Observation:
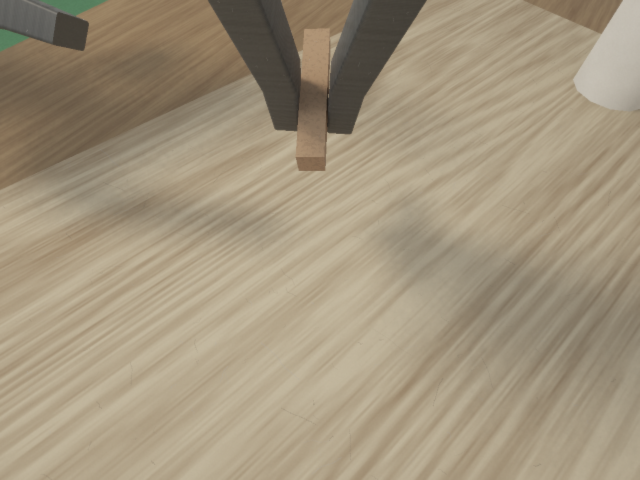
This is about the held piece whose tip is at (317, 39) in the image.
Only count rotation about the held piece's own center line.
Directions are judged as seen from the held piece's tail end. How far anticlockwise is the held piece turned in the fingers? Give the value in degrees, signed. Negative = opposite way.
+4
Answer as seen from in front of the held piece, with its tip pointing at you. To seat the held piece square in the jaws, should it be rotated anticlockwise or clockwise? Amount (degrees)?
4° anticlockwise
